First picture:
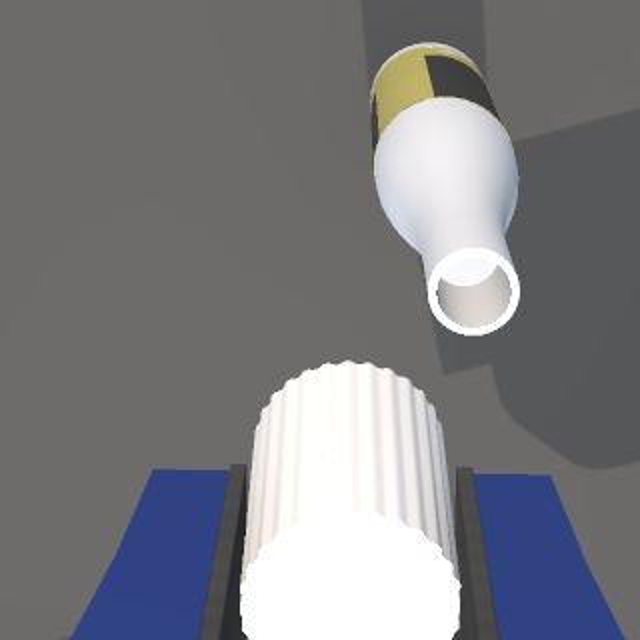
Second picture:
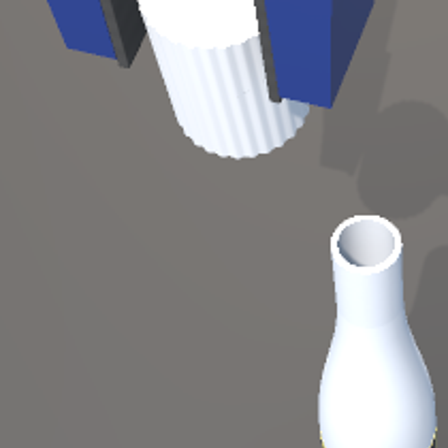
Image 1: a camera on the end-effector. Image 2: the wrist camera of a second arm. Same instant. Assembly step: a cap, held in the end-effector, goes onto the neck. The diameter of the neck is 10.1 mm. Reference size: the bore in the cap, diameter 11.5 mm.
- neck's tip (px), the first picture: (474, 292)
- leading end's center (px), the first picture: (349, 445)
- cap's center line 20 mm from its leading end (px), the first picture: (350, 587)
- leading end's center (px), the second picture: (243, 97)
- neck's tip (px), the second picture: (366, 243)
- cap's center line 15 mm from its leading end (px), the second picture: (223, 23)
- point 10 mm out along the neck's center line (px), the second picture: (363, 200)
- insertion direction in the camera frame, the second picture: [0.02, 0.42, 0.91]
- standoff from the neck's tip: 30.5 mm
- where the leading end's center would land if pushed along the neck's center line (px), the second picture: (266, 242)
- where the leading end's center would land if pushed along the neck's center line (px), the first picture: (349, 324)
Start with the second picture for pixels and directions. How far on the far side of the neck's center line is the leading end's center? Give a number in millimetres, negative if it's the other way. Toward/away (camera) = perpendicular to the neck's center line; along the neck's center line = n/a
2.1
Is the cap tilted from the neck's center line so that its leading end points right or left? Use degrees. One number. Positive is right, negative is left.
3
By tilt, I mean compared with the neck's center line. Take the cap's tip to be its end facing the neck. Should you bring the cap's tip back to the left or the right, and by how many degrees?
The left, 3°
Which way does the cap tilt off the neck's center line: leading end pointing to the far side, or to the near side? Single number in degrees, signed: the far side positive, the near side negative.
7
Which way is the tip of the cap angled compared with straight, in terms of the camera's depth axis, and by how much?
Away from the camera, 7°
